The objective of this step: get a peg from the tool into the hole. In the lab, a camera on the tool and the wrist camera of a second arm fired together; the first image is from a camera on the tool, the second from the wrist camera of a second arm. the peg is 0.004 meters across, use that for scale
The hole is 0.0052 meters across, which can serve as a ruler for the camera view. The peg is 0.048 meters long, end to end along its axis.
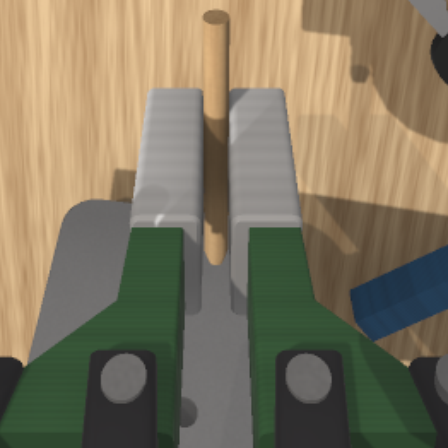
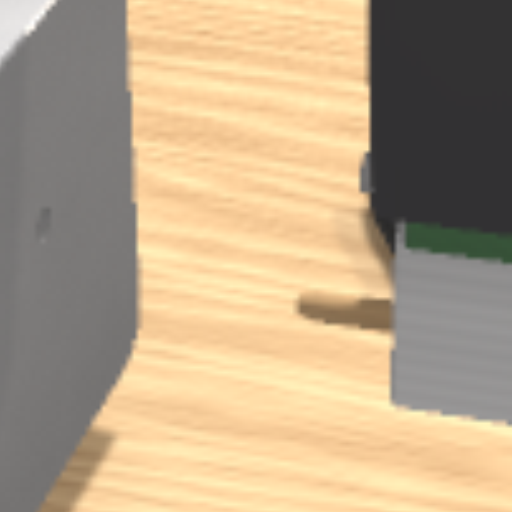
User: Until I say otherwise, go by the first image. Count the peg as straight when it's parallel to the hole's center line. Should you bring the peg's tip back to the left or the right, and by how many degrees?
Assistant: The left, 9.5°
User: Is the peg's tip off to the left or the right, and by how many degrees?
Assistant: The right, 9.5°
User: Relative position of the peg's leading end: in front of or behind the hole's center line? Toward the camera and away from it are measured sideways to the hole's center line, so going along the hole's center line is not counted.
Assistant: behind
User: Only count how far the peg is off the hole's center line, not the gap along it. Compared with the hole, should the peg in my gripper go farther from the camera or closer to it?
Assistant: It should go closer to the camera.
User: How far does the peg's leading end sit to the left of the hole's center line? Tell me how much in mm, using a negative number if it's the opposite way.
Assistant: 0.6
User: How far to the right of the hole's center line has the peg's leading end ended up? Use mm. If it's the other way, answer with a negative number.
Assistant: -0.6
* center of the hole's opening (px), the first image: (183, 412)
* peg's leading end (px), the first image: (216, 258)
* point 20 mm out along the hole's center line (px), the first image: (200, 339)
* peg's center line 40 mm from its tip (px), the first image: (216, 63)
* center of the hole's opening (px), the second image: (42, 225)
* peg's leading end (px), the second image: (297, 303)
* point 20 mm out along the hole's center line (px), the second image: (178, 259)
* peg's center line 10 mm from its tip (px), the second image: (373, 314)
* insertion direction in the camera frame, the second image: [-0.91, -0.15, 0.38]
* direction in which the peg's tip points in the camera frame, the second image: [-0.97, -0.08, 0.23]
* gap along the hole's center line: 36.9 mm
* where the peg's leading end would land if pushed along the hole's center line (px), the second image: (44, 238)
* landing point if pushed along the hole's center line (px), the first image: (183, 398)
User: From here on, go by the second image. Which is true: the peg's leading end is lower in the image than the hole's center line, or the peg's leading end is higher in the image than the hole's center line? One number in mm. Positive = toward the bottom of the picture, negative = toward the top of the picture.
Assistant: 1.6
